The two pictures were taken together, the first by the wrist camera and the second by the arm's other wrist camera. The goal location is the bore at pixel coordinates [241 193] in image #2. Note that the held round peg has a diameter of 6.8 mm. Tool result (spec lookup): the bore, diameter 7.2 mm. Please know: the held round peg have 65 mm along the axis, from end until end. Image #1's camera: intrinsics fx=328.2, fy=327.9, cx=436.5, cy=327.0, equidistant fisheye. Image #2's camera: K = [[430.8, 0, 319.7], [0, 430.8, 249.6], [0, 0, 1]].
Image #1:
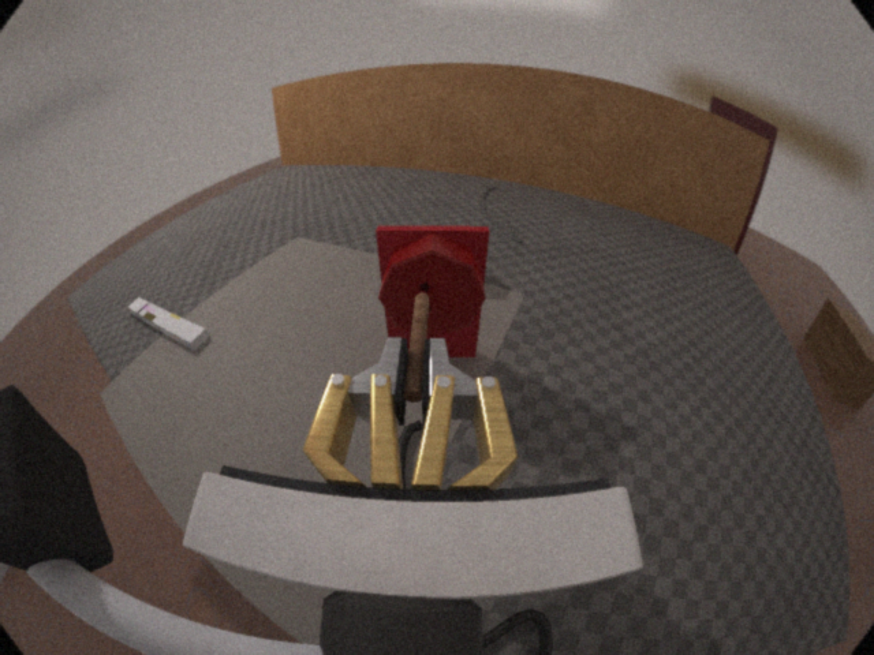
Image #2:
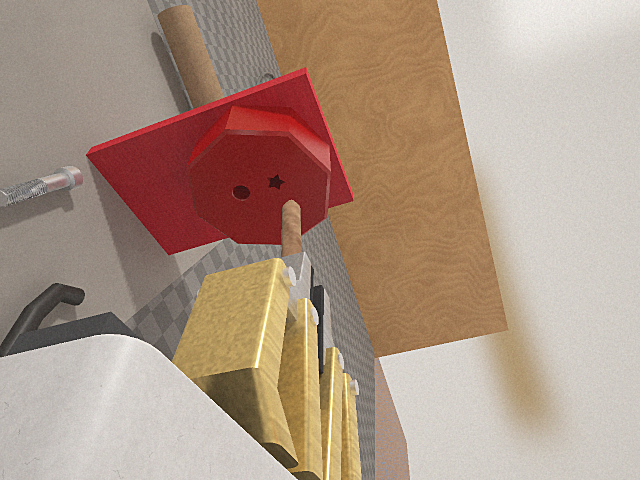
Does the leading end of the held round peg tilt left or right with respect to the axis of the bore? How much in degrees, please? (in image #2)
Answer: Left, 2°
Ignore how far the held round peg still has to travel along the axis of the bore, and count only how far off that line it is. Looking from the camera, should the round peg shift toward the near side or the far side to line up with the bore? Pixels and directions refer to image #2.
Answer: Far side
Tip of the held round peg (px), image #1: [422, 294]
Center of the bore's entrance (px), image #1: [425, 309]
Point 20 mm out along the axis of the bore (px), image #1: [424, 331]
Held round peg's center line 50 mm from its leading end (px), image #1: [415, 366]
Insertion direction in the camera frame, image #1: [0.01, -0.66, 0.75]
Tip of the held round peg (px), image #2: [291, 202]
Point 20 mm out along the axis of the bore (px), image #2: [235, 222]
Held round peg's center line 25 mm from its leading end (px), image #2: [291, 245]
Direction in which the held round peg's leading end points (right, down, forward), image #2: [-0.05, -0.66, 0.75]
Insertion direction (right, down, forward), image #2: [-0.02, -0.68, 0.73]
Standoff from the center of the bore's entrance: 18.4 mm
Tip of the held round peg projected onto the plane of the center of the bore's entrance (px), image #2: [292, 176]
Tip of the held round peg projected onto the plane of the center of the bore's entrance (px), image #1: [424, 275]
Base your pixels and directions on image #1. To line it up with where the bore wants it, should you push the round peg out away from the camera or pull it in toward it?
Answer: Push out
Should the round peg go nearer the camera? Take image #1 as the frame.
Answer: No
